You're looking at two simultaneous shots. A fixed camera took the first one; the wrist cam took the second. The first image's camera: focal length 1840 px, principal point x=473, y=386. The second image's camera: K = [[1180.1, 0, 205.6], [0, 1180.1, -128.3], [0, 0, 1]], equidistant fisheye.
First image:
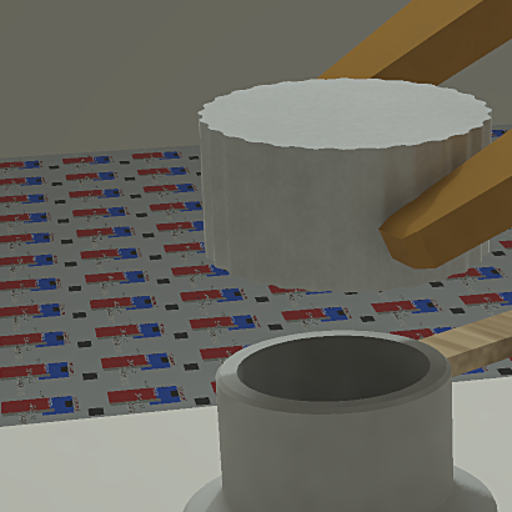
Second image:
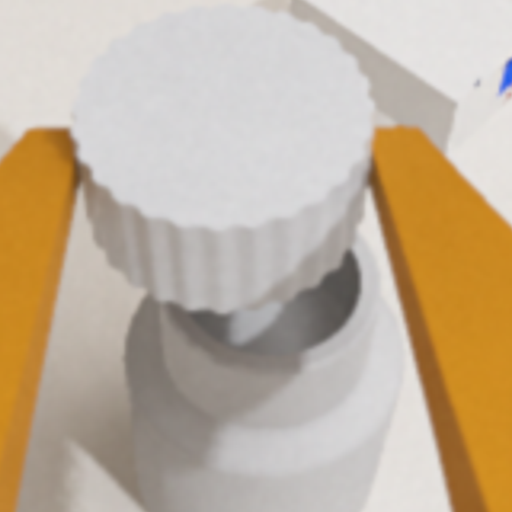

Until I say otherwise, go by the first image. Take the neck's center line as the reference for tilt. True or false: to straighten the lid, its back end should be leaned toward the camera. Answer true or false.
false
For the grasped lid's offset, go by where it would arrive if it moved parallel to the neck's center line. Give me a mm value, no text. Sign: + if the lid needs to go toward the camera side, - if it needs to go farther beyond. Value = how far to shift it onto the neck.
-6
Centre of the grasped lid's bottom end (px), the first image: x=348, y=245
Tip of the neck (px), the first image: x=333, y=366
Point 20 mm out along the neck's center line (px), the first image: x=328, y=227
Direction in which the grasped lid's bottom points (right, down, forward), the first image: [-0.01, 0.92, 0.38]
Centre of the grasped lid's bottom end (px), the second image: x=225, y=195
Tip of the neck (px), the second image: x=270, y=277
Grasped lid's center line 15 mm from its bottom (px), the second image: x=222, y=123
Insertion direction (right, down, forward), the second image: [0.00, 0.80, 0.60]
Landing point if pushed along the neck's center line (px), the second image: x=224, y=274
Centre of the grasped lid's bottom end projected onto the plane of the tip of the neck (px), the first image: x=353, y=382
